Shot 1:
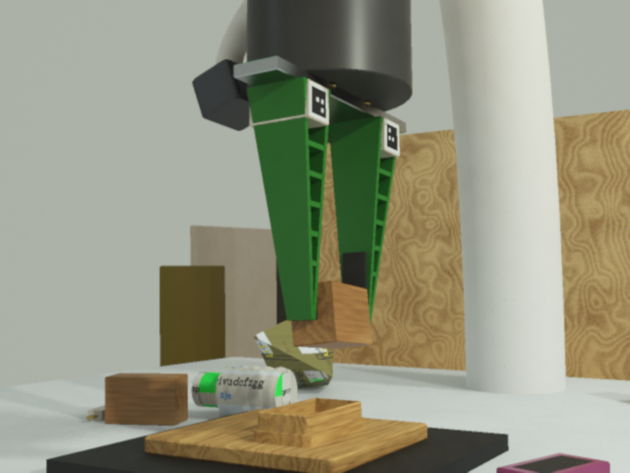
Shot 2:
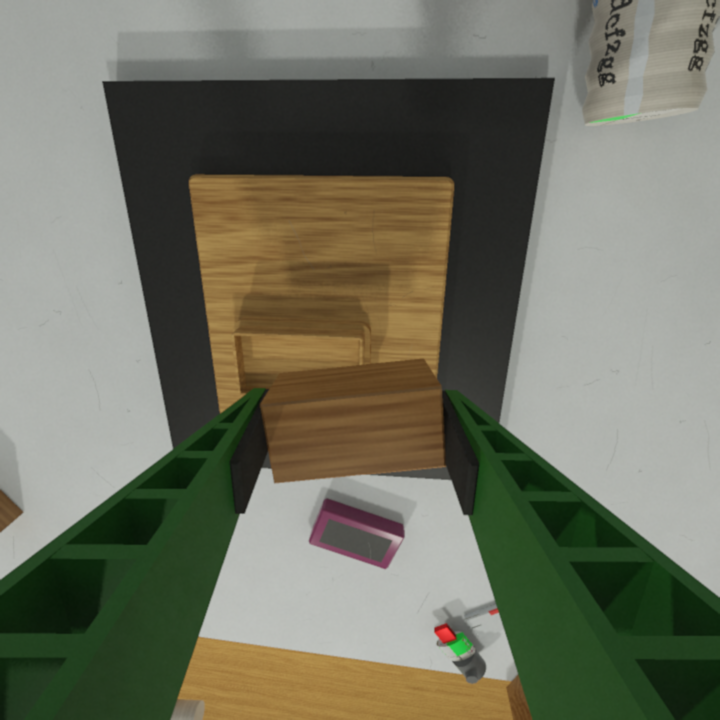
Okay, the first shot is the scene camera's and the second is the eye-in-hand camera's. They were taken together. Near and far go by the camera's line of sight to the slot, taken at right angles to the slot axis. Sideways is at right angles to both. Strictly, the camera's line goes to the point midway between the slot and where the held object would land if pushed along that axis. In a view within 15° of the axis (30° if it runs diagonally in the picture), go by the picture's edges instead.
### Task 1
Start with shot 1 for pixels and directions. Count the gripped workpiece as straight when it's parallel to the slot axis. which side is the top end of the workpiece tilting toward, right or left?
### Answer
left
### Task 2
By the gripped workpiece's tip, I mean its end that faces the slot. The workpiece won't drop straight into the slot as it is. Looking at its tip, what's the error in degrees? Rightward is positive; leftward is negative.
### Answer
+4°
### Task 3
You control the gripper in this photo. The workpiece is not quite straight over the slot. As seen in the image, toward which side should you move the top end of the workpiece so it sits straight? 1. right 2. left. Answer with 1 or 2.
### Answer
1
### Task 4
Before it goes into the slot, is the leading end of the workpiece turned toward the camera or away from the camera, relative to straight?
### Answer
toward
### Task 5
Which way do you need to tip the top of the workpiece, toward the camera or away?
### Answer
toward
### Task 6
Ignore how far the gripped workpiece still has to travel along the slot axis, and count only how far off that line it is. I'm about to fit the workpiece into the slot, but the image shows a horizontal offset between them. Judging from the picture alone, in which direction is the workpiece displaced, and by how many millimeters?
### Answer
Right, 10.6 mm.
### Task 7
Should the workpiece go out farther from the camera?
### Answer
No
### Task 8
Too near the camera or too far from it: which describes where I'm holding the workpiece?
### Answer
Too far from it.
